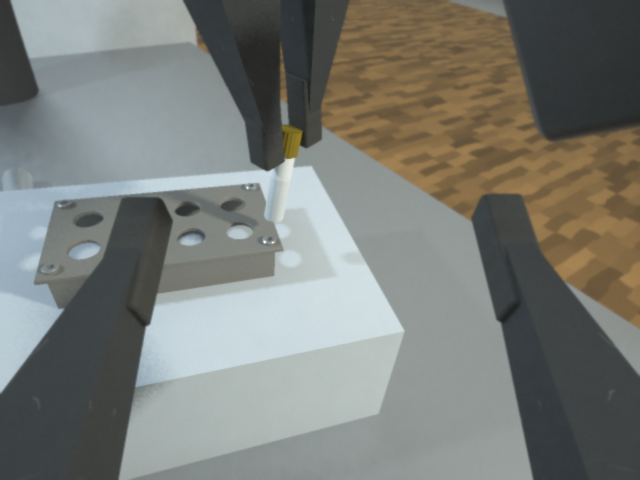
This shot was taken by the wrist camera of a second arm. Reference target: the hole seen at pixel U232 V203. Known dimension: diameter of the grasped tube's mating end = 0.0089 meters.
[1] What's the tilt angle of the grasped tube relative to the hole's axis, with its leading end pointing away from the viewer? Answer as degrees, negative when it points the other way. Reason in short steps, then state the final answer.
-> If it were straight, the grasped tube would be seen about 54° from end-on
It's seen about 62° from end-on
Its top leans 62 - 54 = 8° away from the viewer, so its leading end points toward the viewer
Answer: -8
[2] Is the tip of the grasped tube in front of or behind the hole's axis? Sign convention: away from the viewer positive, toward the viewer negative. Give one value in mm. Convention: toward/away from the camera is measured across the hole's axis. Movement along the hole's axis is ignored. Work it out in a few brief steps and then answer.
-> Leading end at [273, 218], hole at [232, 203]
Gap along the axis ≈ 7.7 mm
Pushed straight in, it lands at [273, 231]
Its miss has a component of 27.8 px toward the viewer
Scale that way ≈ 1.2 px/mm
Offset = 27.8 / 1.2 = 23.2 mm
Answer: -23.2
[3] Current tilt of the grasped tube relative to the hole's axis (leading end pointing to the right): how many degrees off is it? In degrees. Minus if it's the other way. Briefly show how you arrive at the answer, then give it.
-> Leading end at [273, 218]
30 mm back along its center line: [284, 157]
If it were straight, that would be at [274, 161]
The difference has a component of 10.4 px to the right
At about 2.35 px/mm, that's 10.4 / 2.35 = 4.4 mm
Its top leans asin(4.4 / 30) = 8° that way, so its leading end points to the left
Answer: -8
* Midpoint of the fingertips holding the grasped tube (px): [287, 150]
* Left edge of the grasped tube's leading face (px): [264, 217]
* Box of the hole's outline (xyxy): [219, 197, 245, 211]
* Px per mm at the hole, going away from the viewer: 1.1
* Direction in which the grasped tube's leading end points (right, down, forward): [-0.21, 0.84, 0.50]
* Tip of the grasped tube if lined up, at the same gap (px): [231, 191]
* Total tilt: 11 deg
